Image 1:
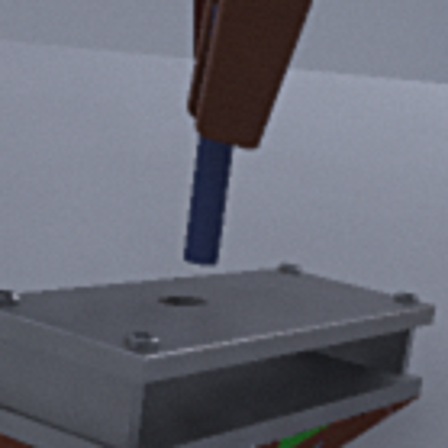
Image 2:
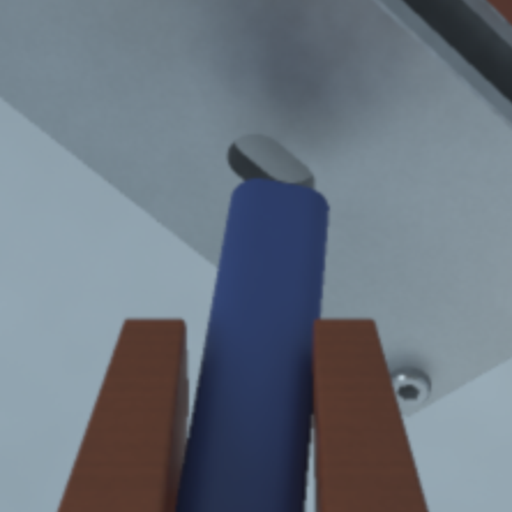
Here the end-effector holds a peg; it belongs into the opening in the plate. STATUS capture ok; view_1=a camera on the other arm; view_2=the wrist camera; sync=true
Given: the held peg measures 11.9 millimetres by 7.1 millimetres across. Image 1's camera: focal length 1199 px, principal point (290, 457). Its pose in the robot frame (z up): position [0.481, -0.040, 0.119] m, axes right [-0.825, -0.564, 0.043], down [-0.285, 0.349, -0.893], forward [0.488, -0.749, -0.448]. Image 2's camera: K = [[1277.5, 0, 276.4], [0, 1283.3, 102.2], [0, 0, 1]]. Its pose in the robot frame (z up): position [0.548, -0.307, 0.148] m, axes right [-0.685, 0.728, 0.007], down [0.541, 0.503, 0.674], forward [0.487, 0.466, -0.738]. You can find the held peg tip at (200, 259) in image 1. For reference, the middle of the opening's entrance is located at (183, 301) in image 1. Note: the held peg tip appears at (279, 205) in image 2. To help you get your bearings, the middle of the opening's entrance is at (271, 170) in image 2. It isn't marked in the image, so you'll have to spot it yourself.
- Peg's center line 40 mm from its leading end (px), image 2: (244, 478)
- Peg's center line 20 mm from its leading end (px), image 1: (213, 161)
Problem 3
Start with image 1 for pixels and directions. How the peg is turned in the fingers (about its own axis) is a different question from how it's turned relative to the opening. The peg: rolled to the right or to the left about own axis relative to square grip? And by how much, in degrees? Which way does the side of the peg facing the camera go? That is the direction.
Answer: Left, 9°
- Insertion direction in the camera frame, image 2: [0.12, -0.57, 0.81]
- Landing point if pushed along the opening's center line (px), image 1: (195, 304)
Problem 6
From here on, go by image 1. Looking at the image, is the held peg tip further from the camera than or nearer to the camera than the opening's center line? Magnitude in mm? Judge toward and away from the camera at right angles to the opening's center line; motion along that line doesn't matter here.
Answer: Nearer, 2 mm
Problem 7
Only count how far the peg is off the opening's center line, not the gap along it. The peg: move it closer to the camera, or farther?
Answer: Farther
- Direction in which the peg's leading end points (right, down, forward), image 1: [-0.15, 0.93, 0.34]
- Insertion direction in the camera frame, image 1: [-0.14, 0.94, 0.31]
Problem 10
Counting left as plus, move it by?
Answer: 3 mm
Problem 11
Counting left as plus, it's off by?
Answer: -3 mm
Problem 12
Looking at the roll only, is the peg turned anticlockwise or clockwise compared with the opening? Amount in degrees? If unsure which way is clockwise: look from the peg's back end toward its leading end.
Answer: Anticlockwise, 35°
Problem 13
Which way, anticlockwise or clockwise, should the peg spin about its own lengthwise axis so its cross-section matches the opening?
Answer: Clockwise
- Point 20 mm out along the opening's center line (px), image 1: (194, 205)
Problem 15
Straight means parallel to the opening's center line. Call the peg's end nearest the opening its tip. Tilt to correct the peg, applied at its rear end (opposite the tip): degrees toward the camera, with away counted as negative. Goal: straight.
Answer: -2°
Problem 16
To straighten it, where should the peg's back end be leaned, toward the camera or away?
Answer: It should be leaned away from the camera.
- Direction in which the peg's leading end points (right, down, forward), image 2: [0.09, -0.57, 0.82]
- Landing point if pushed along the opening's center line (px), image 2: (289, 156)
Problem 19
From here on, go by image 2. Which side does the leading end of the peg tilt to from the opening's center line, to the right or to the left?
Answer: Left
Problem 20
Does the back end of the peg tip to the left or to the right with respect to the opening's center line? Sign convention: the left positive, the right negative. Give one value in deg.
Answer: -2
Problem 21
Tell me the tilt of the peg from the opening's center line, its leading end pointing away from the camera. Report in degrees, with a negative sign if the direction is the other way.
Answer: 1
